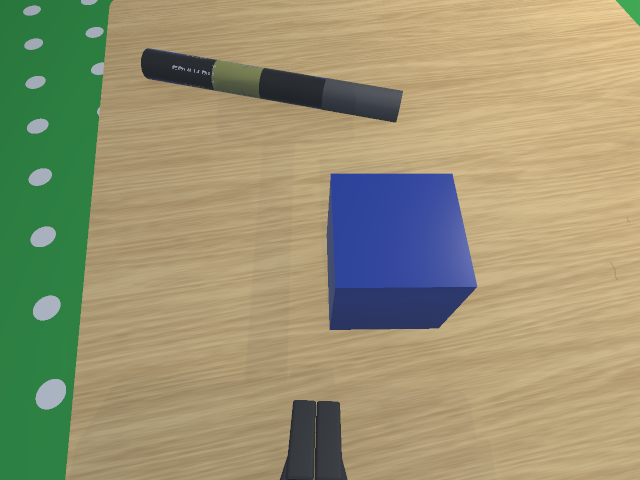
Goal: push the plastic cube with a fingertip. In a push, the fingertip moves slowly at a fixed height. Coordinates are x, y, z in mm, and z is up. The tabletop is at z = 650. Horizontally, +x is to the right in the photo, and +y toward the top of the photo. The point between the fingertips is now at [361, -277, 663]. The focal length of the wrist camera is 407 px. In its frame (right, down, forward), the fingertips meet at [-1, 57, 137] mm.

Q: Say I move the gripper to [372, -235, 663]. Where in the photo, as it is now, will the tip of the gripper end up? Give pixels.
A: [345, 292]

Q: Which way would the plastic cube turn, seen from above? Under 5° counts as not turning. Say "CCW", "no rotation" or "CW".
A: CW

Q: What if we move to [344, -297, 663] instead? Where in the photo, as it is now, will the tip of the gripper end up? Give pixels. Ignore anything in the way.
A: [260, 475]
